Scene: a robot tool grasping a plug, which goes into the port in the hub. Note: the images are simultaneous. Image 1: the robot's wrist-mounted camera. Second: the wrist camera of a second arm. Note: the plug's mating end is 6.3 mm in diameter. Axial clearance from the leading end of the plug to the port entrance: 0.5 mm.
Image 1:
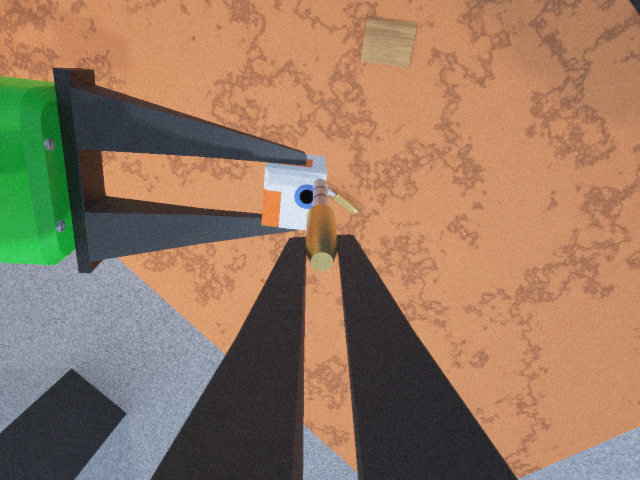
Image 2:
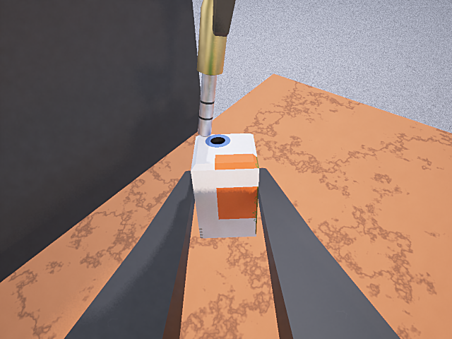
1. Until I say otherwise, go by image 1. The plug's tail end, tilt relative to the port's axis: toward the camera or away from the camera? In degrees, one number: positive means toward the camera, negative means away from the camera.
-9
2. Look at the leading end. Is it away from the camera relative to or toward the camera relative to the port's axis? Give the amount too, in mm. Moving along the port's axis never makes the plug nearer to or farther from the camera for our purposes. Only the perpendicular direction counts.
6.1 mm toward
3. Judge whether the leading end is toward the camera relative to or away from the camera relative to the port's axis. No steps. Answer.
Toward
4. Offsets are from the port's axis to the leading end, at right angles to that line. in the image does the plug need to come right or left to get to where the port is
left
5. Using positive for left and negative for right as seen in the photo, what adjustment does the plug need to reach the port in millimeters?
+5.6 mm
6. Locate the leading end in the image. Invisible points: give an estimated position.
[320, 184]
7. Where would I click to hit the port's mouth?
[307, 196]
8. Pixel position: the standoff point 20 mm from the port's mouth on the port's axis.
[305, 210]
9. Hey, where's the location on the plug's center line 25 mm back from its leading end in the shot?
[320, 210]
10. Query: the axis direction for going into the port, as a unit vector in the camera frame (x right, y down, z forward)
[-0.01, -0.37, 0.93]
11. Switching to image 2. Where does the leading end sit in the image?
[204, 134]
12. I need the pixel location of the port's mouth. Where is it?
[217, 140]
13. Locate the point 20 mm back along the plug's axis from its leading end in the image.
[207, 94]
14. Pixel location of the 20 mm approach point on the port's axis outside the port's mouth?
[215, 99]
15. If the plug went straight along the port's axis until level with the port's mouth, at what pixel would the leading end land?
[204, 135]
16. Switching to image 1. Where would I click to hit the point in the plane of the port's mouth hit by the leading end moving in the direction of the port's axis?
[320, 184]
